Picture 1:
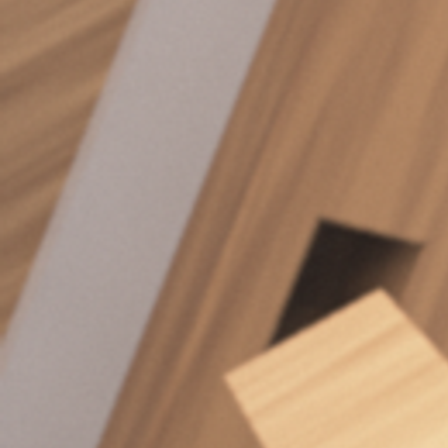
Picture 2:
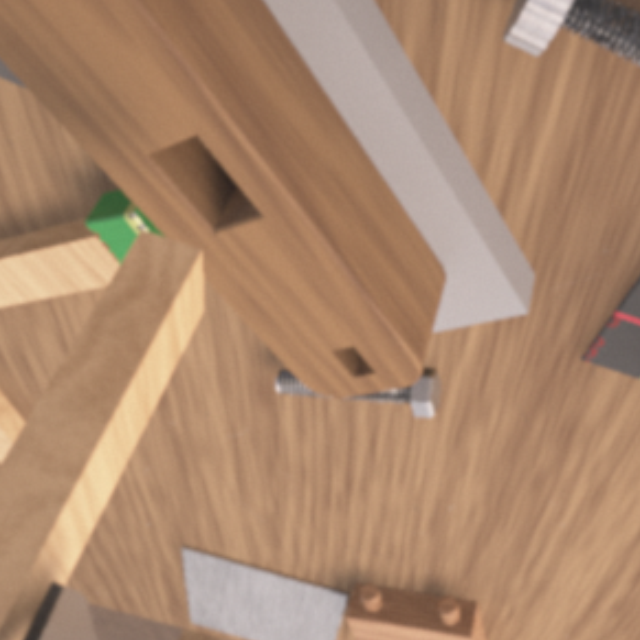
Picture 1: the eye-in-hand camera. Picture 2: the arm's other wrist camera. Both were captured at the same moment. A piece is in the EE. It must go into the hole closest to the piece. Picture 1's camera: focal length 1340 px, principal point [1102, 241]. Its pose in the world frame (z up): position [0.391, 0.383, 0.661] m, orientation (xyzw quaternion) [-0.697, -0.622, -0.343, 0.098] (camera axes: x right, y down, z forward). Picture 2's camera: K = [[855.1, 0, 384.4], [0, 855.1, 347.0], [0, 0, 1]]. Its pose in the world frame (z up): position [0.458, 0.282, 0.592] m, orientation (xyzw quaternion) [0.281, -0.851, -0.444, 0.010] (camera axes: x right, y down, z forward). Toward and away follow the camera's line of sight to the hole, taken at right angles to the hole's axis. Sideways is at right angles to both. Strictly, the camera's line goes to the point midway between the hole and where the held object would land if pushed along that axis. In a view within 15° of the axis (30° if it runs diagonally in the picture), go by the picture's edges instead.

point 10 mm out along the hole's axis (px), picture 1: [360, 331]
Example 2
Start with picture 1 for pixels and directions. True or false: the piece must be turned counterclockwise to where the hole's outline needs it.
True
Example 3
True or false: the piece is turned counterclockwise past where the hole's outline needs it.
False
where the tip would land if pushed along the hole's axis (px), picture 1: [296, 296]
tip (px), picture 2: [174, 272]
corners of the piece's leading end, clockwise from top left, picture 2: [141, 229], [202, 249], [203, 311], [148, 292]
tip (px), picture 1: [330, 366]
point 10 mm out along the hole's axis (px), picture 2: [183, 224]
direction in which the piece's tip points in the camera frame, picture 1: [-0.66, -0.28, 0.70]
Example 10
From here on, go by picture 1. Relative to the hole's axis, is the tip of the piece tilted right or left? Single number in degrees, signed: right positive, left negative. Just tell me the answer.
-4
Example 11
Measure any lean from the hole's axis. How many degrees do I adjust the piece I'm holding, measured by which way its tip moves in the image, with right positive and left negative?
4°
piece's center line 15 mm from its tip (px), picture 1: [368, 419]
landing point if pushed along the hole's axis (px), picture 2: [225, 177]
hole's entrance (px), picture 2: [204, 186]
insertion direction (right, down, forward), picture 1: [-0.60, -0.29, 0.74]
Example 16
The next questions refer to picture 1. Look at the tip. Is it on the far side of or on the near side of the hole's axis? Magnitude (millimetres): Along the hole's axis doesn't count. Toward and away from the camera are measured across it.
near side, 3.3 mm
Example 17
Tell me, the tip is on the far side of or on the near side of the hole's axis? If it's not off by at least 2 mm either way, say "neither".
near side
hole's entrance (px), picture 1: [345, 304]
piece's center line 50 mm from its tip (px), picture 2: [14, 563]
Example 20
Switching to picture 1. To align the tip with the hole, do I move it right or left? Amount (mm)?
right, 4.3 mm
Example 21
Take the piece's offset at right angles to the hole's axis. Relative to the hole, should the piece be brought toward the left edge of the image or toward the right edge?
It should be brought toward the right edge.
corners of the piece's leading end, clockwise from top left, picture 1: [224, 376], [380, 289], [426, 358], [278, 445]
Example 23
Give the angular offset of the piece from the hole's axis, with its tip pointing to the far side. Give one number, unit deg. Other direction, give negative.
-1
